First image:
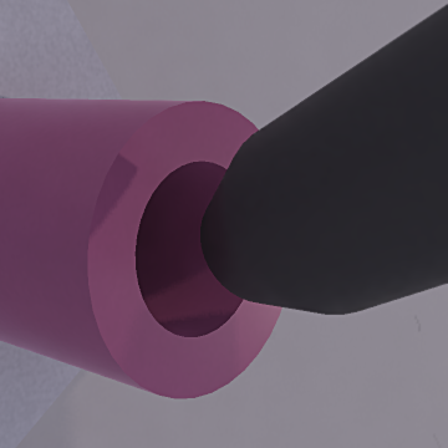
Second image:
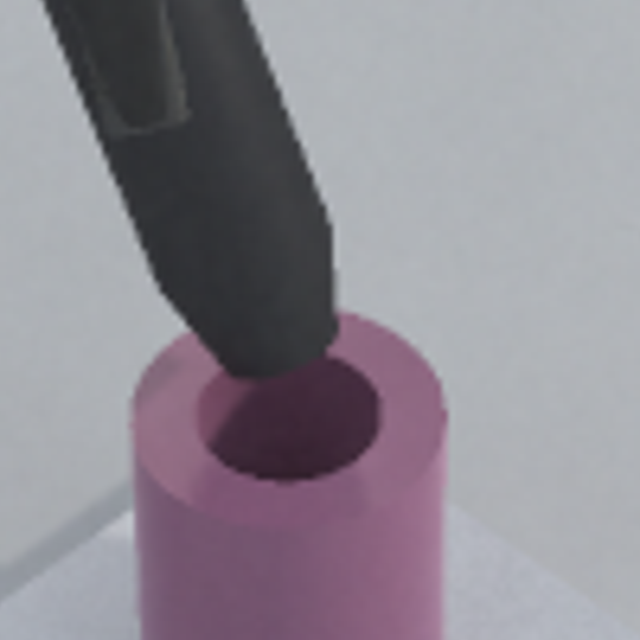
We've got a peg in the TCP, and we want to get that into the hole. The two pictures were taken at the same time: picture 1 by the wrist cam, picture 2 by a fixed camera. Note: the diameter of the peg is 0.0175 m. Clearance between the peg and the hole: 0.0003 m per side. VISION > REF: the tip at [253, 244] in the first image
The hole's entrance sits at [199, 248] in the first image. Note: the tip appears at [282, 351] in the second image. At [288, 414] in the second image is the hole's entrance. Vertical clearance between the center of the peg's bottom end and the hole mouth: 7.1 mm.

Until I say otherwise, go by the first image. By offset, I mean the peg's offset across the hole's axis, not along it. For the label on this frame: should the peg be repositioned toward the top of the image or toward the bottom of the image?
Bottom
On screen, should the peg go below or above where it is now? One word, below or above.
below
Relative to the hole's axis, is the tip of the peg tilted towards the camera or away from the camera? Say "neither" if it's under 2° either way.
away
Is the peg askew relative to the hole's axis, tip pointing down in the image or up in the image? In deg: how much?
19° down
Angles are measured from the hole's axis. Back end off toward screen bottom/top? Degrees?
Toward screen top, 19°
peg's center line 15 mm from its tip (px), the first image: [347, 199]
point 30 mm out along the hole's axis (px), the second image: [282, 183]
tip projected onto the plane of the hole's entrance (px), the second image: [283, 404]
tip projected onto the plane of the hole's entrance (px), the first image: [197, 235]
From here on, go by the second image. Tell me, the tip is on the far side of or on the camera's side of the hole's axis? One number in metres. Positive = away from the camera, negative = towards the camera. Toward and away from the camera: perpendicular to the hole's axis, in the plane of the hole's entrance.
0.0013
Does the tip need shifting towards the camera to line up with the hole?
yes
